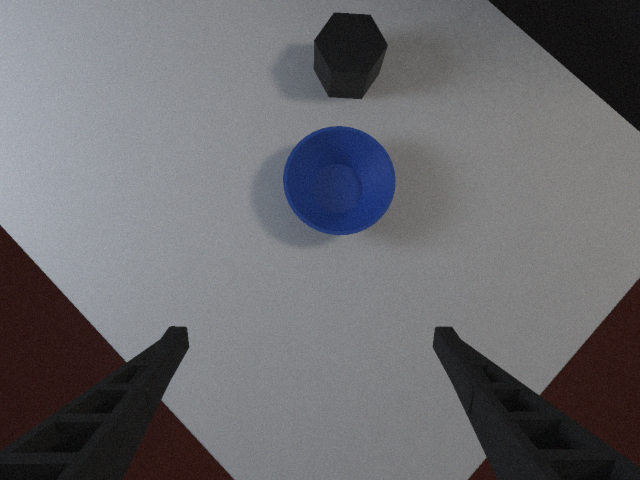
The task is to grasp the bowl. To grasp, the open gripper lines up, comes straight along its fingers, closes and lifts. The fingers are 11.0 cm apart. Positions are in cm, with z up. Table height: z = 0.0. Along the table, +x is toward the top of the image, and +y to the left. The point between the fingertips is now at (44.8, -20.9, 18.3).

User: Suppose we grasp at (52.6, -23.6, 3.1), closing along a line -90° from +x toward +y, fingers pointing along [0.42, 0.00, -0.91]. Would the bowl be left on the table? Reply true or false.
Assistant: true
